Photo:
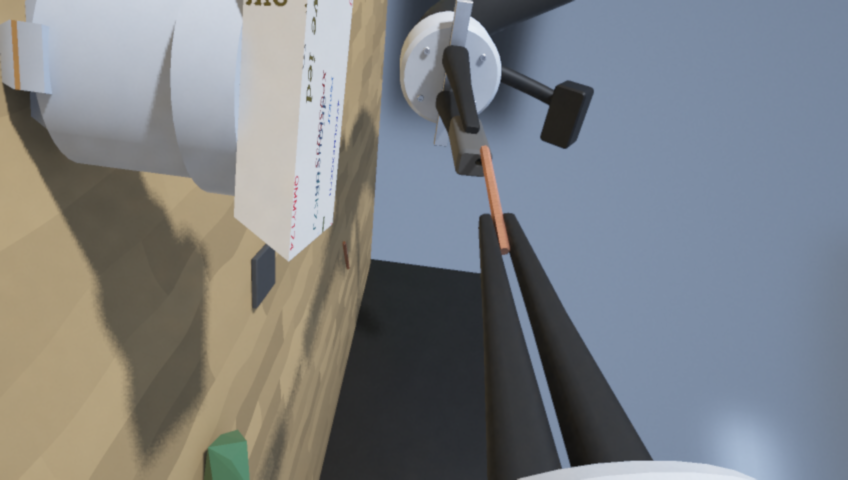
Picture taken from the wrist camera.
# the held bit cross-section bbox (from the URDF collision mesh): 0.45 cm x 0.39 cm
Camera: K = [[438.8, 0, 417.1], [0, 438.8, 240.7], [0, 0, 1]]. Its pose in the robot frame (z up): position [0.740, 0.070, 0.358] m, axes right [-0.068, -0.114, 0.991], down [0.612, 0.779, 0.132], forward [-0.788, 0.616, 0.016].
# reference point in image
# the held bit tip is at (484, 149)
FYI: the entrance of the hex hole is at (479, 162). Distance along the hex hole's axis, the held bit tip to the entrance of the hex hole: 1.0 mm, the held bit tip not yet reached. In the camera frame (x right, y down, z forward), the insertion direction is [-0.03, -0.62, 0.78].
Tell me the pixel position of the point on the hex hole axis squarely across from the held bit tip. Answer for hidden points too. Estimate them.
(479, 163)
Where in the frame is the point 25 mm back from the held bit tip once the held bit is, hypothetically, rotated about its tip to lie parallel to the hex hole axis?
(492, 174)
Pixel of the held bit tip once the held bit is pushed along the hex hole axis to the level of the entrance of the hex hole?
(484, 148)
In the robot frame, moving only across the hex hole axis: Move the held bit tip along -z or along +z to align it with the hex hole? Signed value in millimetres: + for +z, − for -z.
-0.5
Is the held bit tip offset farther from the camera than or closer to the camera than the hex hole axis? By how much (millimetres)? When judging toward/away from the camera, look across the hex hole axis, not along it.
6.9 mm closer
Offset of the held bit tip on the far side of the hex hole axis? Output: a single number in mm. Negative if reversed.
-6.9
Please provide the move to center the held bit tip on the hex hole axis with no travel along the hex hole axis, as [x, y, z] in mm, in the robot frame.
[0.1, 8.0, -0.5]
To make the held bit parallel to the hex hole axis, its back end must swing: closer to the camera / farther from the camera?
closer
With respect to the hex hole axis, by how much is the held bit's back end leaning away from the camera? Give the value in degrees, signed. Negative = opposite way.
2
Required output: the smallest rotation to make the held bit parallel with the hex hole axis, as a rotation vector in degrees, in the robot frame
[0, -2, -3]
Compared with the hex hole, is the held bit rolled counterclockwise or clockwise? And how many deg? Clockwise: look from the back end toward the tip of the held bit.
Unclear from this view: probably between 8° clockwise and 22° counterclockwise. A closer look or another angle would help.
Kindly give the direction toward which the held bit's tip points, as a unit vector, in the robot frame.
[-1.00, -0.06, -0.06]
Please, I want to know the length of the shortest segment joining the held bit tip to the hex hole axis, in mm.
8.0
